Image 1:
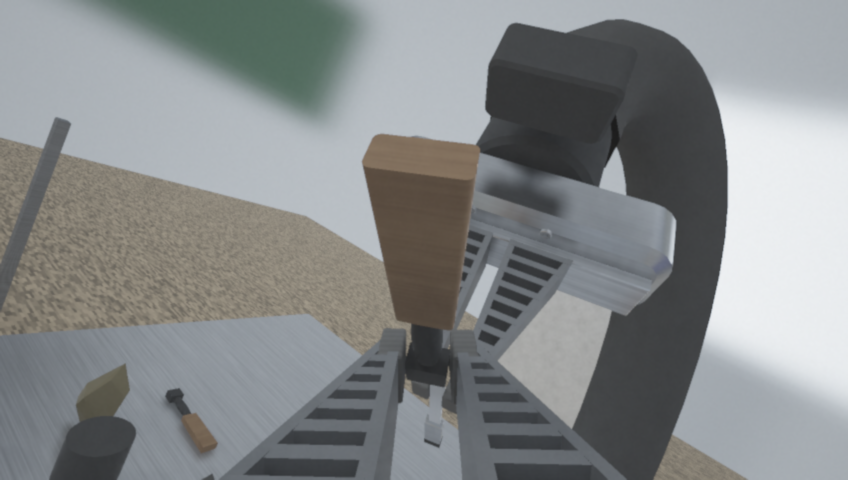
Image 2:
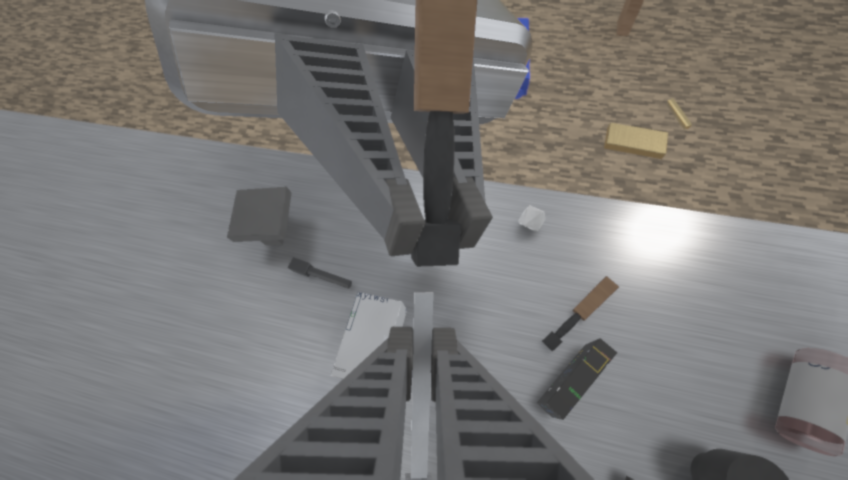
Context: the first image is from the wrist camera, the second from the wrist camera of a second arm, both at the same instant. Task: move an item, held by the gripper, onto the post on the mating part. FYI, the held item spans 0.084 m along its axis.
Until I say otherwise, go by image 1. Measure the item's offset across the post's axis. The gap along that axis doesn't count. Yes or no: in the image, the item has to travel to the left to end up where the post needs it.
No
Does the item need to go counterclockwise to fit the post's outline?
No
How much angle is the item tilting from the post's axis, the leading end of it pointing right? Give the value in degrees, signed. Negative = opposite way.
0.8
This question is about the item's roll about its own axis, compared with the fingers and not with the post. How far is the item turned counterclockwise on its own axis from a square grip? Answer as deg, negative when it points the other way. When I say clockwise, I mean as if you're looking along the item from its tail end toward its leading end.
-10.8
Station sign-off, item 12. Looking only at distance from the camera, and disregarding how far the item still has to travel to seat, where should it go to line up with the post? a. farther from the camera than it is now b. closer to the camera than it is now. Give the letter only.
a
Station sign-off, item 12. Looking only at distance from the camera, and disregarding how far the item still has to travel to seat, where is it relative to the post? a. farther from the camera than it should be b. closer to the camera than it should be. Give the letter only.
b
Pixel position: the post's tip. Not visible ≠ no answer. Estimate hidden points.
(438, 376)
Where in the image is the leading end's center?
(428, 371)
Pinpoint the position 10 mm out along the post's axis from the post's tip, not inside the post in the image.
(439, 365)
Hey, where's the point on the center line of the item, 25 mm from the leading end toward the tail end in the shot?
(427, 339)
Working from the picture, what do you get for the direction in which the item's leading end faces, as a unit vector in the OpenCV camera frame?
[0.02, 0.61, 0.79]
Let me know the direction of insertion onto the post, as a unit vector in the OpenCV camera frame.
[0.00, 0.61, 0.79]
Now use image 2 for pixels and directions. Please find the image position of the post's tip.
(423, 293)
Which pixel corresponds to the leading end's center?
(434, 261)
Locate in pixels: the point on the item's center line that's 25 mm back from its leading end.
(438, 171)
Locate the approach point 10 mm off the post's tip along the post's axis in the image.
(424, 258)
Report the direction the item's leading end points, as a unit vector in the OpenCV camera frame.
[-0.04, 0.97, 0.25]
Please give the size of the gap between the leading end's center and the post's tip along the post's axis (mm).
8
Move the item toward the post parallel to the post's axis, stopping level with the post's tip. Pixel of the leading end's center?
(433, 289)
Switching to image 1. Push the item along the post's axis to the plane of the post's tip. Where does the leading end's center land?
(427, 379)
